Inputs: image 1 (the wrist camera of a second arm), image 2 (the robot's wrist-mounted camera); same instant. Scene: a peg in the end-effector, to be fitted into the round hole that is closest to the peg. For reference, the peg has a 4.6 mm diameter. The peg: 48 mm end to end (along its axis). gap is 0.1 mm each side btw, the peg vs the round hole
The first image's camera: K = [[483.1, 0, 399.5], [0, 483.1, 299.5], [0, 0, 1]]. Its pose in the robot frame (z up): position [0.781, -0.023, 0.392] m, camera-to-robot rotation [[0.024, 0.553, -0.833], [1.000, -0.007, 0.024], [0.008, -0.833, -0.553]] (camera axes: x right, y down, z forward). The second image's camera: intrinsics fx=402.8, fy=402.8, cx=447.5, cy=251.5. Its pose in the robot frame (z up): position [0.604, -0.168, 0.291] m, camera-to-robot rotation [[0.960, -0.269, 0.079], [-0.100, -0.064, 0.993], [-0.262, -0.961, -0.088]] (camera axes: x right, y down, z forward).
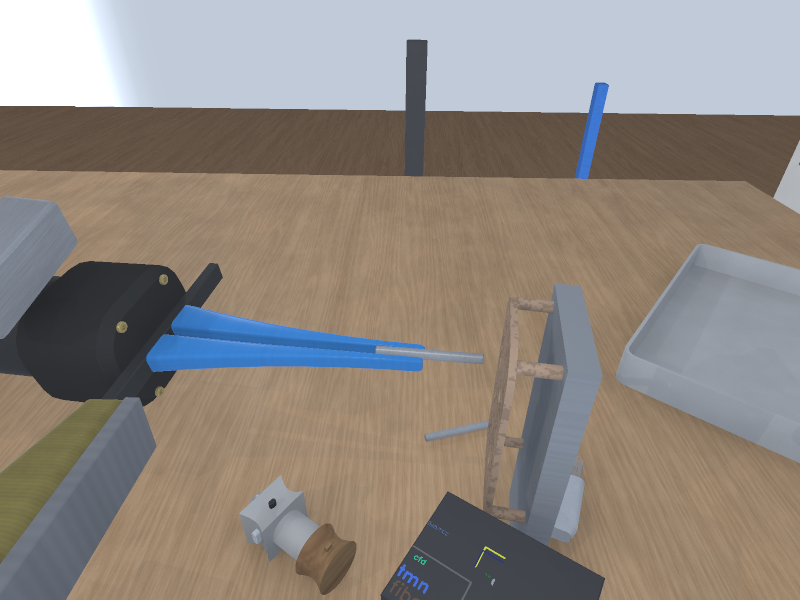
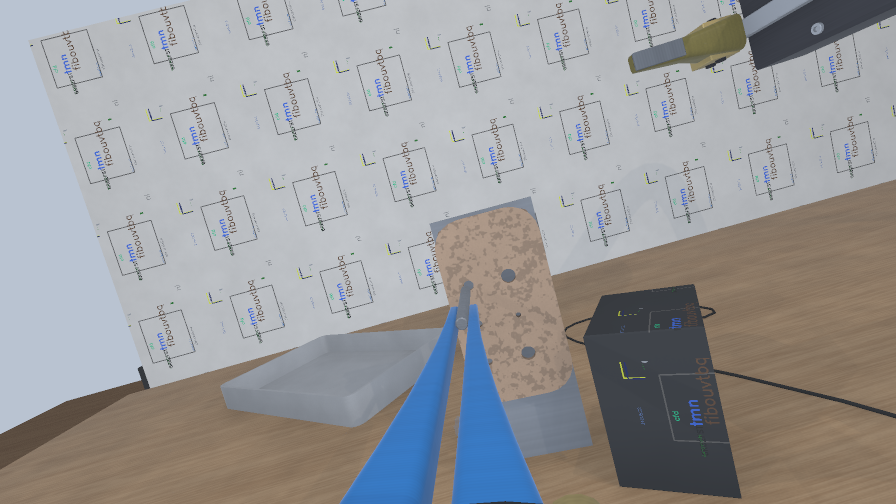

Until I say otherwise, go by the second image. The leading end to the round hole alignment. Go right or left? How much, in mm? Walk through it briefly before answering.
Leading end at [465, 290], round hole at [468, 285]
Gap along the axis ≈ 7.1 mm
Pushed straight in, it lands at [466, 287]
Its miss has a component of 2.0 px left
Scale that way ≈ 2.05 px/mm
Offset = 2.0 / 2.05 = 1.0 mm
Answer: Right, 1.0 mm

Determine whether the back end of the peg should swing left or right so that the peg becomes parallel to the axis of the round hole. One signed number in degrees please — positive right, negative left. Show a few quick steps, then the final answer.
Leading end at [465, 290]
30 mm back along its center line: [463, 309]
If it were straight, that would be at [461, 306]
The difference has a component of 2.3 px right
At about 2.52 px/mm, that's 2.3 / 2.52 = 0.9 mm
Its back end leans asin(0.9 / 30) = 2° that way, so its leading end points left
Answer: -2

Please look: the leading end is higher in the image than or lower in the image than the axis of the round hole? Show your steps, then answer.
Leading end at [465, 290], round hole at [468, 285]
Gap along the axis ≈ 7.1 mm
Pushed straight in, it lands at [466, 287]
Its miss has a component of 1.6 px down in the image
Scale that way ≈ 2.02 px/mm
Offset = 1.6 / 2.02 = 0.8 mm
Answer: Lower

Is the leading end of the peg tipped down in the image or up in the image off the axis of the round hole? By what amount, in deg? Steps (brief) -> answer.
Leading end at [465, 290]
30 mm back along its center line: [463, 309]
If it were straight, that would be at [461, 306]
The difference has a component of 3.0 px down in the image
At about 2.46 px/mm, that's 3.0 / 2.46 = 1.2 mm
Its back end leans asin(1.2 / 30) = 2° that way, so its leading end points up in the image
Answer: Up, 2°

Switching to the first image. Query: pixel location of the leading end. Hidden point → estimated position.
[483, 359]

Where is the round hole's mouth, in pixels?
[500, 362]

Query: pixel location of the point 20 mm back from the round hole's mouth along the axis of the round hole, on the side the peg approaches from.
[453, 356]

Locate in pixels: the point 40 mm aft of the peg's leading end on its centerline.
[392, 352]

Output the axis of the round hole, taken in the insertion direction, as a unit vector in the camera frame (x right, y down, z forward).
[0.98, 0.11, -0.15]

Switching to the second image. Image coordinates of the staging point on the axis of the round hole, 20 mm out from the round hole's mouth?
[466, 294]

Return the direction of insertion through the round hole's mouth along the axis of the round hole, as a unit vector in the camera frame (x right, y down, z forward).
[0.10, -0.12, 0.99]

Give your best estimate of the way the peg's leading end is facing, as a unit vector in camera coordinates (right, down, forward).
[0.07, -0.16, 0.98]

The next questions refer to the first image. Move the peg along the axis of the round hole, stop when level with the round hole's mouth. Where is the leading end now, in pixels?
[500, 361]

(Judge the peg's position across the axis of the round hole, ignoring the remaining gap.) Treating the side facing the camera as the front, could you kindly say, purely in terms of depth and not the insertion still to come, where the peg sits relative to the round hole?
Behind it

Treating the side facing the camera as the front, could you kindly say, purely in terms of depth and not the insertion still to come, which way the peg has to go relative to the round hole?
Toward the front
